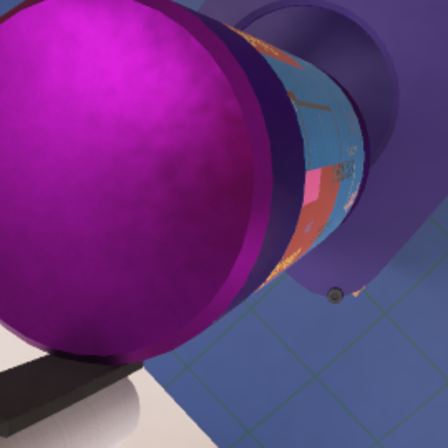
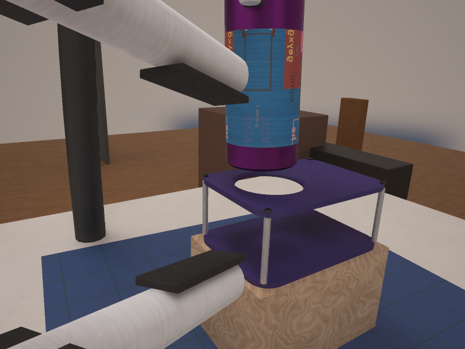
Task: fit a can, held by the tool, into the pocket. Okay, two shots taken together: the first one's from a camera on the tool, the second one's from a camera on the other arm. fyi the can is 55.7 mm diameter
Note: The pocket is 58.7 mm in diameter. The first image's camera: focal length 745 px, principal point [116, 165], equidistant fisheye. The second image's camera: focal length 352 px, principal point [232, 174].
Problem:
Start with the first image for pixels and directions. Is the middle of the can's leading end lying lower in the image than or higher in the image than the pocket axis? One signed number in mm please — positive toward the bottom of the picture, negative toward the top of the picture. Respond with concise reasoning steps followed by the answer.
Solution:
Leading end at [275, 154], pocket at [300, 96]
Gap along the axis ≈ 20.9 mm
Pushed straight in, it lands at [288, 151]
Its miss has a component of 55.6 px toward the bottom of the picture
Scale that way ≈ 3.18 px/mm
Offset = 55.6 / 3.18 = 17.5 mm
Final answer: +17.5

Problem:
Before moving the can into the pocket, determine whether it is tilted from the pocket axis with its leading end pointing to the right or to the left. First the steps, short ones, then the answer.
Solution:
Leading end at [275, 154]
50 mm back along its center line: [223, 159]
If it were straight, that would be at [231, 161]
The difference has a component of 8.2 px to the left
At about 4.29 px/mm, that's 8.2 / 4.29 = 1.9 mm
Its back end leans asin(1.9 / 50) = 2° that way, so its leading end points to the right
Final answer: right

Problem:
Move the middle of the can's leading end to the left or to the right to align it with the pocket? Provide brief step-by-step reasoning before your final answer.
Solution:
Leading end at [275, 154], pocket at [300, 96]
Gap along the axis ≈ 20.9 mm
Pushed straight in, it lands at [288, 151]
Its miss has a component of 11.1 px to the left
Scale that way ≈ 3.11 px/mm
Offset = 11.1 / 3.11 = 3.6 mm
Final answer: right

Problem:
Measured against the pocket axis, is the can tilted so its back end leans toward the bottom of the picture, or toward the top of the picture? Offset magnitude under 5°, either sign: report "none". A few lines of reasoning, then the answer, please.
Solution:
Leading end at [275, 154]
50 mm back along its center line: [223, 159]
If it were straight, that would be at [231, 161]
The difference has a component of 1.7 px toward the top of the picture
At about 4.45 px/mm, that's 1.7 / 4.45 = 0.4 mm
Its back end leans asin(0.4 / 50) = 0° that way
Final answer: none
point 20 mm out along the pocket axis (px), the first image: [288, 93]
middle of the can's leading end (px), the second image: [261, 162]
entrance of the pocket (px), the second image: [268, 181]
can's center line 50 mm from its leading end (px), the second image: [262, 97]
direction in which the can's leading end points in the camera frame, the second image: [0.01, 0.96, 0.28]
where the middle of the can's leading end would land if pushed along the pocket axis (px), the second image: [260, 187]
